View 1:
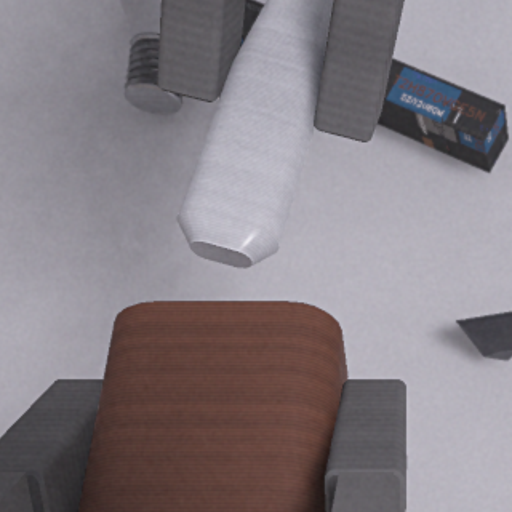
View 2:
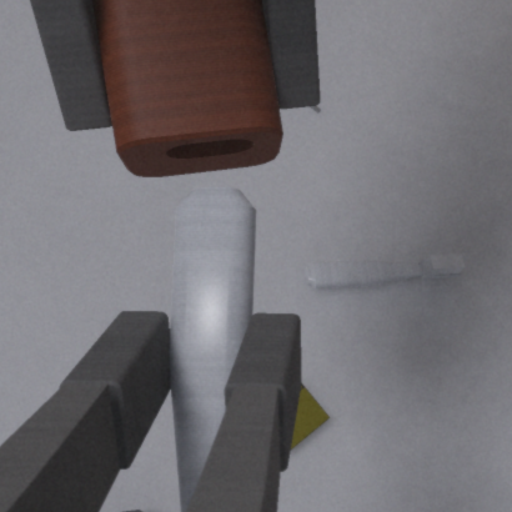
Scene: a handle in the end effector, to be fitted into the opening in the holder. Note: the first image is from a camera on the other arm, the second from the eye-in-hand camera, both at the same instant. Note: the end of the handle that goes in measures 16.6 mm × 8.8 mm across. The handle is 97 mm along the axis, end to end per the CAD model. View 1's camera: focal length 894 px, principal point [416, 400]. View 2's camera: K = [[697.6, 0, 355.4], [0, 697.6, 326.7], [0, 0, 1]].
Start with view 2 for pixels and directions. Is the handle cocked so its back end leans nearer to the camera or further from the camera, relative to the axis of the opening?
Nearer
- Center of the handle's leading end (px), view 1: [221, 255]
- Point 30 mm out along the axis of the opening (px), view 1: [239, 187]
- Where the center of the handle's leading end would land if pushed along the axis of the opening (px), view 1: [214, 311]
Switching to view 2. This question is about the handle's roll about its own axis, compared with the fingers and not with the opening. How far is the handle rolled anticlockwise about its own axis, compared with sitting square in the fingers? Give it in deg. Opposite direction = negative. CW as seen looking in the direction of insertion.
3
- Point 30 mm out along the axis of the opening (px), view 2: [232, 285]
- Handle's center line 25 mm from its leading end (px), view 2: [212, 310]
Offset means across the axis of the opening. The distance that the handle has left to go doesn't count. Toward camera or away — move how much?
6.2 mm away from the camera.
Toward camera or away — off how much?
6.2 mm toward the camera.
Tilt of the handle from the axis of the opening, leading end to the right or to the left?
Right
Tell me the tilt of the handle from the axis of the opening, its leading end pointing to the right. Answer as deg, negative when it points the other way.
11
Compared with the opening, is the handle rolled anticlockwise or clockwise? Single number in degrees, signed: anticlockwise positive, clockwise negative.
12
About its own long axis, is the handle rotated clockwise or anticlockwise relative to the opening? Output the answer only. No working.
Anticlockwise
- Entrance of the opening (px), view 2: [210, 149]
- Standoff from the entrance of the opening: 10.6 mm
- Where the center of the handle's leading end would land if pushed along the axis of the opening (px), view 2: [209, 140]
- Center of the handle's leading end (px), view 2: [217, 191]
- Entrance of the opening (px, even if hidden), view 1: [221, 333]
